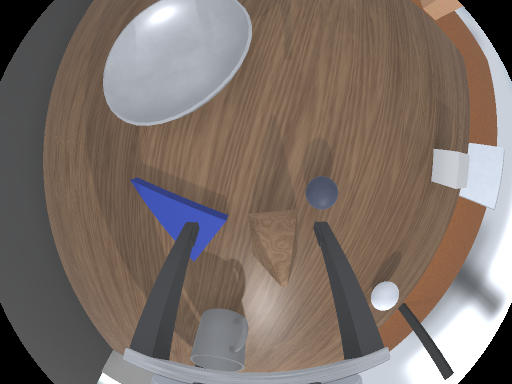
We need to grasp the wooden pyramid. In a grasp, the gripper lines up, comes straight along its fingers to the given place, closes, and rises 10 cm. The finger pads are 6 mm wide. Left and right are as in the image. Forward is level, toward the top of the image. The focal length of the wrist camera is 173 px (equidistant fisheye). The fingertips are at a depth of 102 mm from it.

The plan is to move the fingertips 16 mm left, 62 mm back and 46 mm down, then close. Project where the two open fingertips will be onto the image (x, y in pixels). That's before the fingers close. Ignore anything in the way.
(205, 259) and (275, 261)

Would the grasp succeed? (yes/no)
no

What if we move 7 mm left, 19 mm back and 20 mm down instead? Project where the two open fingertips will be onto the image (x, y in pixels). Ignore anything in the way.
(200, 236) and (293, 236)

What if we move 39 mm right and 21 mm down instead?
(261, 213) and (351, 211)

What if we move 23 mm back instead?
(203, 255) and (309, 255)

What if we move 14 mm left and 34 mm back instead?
(187, 266) and (286, 269)
